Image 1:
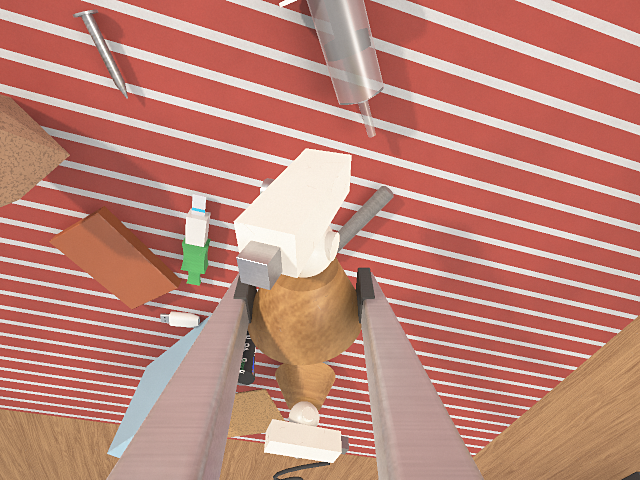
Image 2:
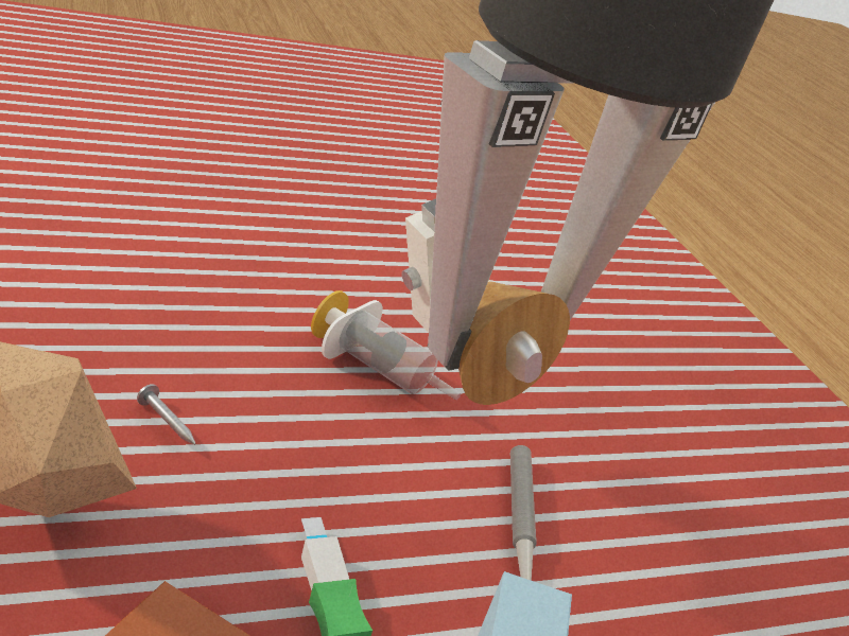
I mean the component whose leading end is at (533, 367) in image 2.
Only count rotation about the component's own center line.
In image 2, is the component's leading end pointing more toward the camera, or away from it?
toward
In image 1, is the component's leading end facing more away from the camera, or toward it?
away
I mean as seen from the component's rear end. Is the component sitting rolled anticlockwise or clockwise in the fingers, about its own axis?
clockwise
